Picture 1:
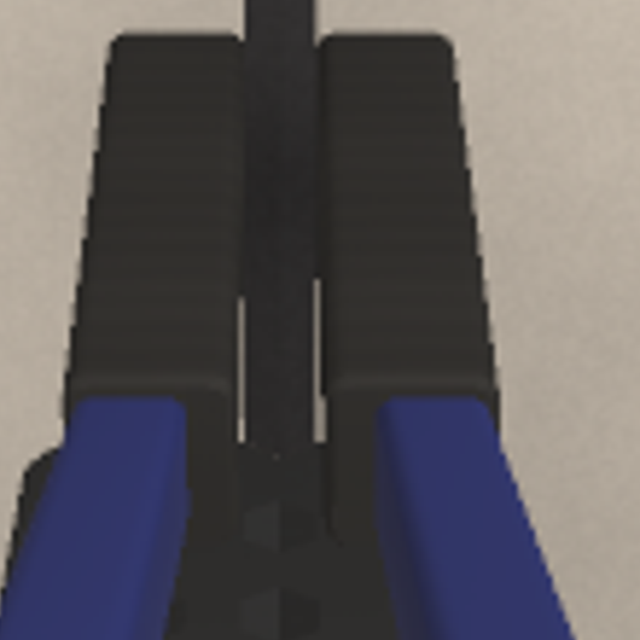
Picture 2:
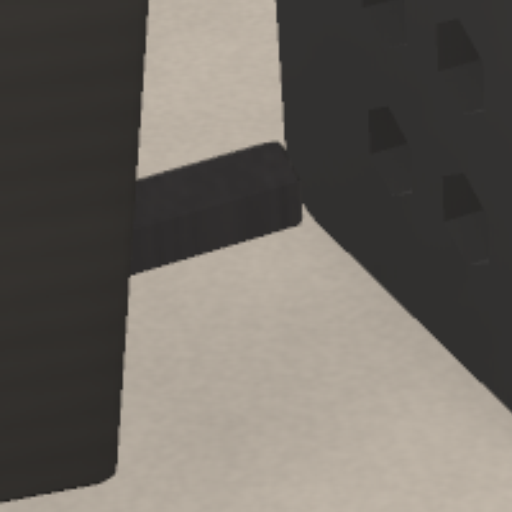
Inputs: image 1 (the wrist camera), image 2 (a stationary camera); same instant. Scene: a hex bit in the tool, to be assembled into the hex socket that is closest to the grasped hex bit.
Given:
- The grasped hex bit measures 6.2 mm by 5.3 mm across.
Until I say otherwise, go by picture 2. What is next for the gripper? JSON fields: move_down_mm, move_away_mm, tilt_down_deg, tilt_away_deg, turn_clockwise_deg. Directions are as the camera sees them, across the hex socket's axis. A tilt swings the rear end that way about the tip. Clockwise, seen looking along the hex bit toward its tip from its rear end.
{"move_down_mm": 0.0, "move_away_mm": 0.0, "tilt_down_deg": 0, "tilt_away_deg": 0, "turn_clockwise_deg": 0}
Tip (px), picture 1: [280, 436]
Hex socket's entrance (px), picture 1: [280, 526]
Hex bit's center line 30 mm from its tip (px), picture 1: [280, 58]
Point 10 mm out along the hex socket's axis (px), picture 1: [280, 403]
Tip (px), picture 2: [284, 182]
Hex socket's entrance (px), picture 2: [390, 151]
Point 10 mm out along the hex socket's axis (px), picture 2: [245, 194]
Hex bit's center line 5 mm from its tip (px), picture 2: [211, 204]
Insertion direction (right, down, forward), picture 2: [0.90, -0.25, 0.36]
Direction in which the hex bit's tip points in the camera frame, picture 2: [0.90, -0.25, 0.36]
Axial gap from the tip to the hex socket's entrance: 7.3 mm
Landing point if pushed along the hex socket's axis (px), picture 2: [390, 151]
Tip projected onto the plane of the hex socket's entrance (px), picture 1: [280, 525]
